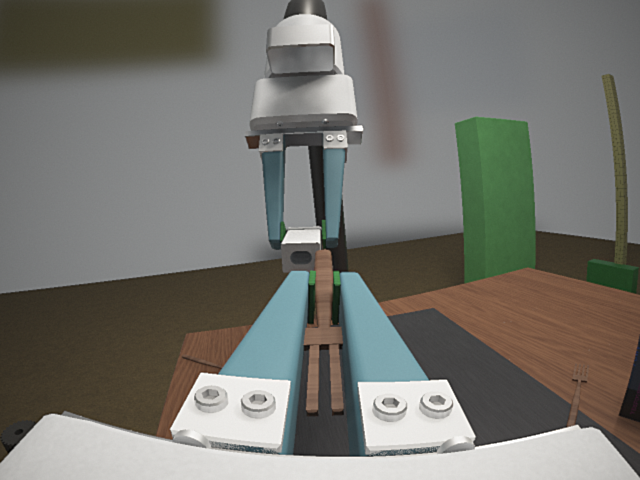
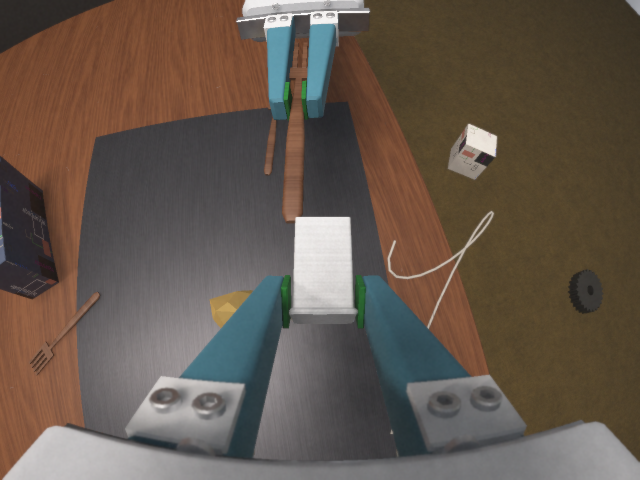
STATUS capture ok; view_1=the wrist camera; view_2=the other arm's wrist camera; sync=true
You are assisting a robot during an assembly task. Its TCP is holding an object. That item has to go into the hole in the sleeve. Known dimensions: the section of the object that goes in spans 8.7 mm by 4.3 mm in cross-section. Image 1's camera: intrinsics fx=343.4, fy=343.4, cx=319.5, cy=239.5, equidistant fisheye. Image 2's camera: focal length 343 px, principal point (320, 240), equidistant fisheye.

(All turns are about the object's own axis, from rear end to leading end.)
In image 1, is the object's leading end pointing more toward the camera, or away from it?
Away
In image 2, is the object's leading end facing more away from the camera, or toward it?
Toward
